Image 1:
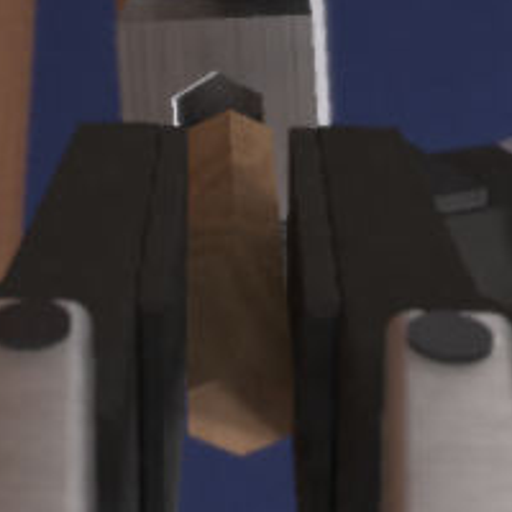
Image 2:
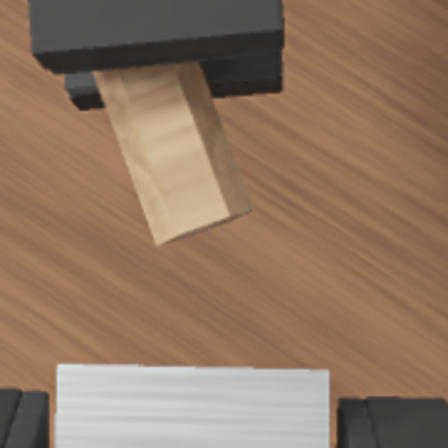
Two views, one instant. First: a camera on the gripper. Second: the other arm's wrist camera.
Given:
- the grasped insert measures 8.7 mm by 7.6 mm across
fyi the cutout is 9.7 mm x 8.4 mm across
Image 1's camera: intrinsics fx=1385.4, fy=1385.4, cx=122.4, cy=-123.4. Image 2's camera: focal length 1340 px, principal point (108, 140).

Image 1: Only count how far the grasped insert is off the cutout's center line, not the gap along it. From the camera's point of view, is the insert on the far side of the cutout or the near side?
The near side
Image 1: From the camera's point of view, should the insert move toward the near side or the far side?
Toward the far side.
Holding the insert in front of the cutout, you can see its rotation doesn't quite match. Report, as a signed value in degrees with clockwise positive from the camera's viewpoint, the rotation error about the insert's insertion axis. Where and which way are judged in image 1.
+3 degrees
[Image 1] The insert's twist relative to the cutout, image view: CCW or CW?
CW
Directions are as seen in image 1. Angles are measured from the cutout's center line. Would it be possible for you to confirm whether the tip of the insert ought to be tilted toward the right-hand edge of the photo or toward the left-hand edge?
It ought to be tilted toward the right-hand edge.
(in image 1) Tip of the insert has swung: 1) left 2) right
1
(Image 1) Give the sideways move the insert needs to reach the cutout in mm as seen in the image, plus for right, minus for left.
-1.2 mm
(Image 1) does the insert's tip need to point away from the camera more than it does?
yes
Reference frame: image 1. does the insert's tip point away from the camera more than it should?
no
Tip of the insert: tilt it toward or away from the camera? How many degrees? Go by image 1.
Away, 20°
